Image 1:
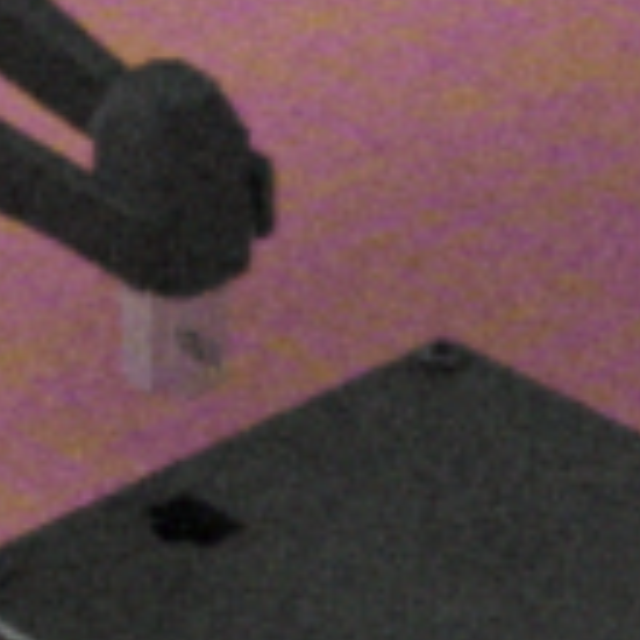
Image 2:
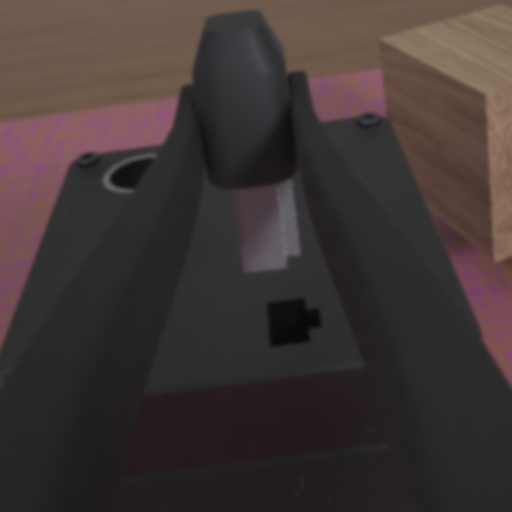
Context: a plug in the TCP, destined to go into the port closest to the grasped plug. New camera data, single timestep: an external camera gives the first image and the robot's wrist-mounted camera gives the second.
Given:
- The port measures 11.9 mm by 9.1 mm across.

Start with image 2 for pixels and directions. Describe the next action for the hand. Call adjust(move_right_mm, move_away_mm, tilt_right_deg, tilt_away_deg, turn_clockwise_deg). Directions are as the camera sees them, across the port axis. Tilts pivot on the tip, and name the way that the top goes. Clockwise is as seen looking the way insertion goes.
adjust(1.9, 4.3, -1, -3, -1)
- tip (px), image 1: (175, 372)
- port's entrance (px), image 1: (194, 519)
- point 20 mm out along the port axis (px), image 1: (187, 369)
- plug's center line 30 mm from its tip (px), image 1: (170, 145)
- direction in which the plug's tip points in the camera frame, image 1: [0.06, 0.80, 0.59]
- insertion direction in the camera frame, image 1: [0.08, 0.83, 0.55]
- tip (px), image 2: (265, 251)
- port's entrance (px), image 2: (287, 321)
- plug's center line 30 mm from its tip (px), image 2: (240, 72)
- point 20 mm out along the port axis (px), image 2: (272, 220)
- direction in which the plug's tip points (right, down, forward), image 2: [0.13, 0.95, 0.29]
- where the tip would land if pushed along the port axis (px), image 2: (279, 339)
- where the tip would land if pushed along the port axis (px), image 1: (181, 500)
